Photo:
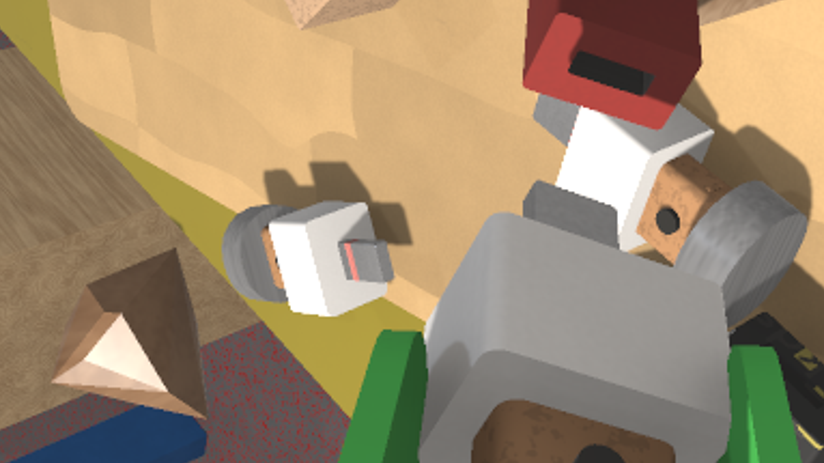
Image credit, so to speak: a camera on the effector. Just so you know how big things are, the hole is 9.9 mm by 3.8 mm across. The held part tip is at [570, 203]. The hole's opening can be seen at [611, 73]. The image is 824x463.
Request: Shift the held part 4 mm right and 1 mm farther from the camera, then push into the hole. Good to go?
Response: No. Tilt the held part's back end 5° farther from the camera, pivoting on its leading end. Turn it 3° counterclockwise, as seen from its back end. Then make that move, and slide it straight in.
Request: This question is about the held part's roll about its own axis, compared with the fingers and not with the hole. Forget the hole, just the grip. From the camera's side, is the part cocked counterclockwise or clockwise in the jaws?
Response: clockwise
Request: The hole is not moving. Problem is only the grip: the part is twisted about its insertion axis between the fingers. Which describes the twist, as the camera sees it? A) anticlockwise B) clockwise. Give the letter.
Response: B
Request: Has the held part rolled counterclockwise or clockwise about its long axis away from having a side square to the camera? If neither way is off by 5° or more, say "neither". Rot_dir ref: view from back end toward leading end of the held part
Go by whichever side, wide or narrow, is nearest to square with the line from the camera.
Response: clockwise
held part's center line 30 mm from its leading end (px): [573, 428]
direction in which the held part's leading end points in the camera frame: [-0.01, -0.68, 0.74]
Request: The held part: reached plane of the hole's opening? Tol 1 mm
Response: no
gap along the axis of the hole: 23 mm
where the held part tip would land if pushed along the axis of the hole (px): [574, 65]
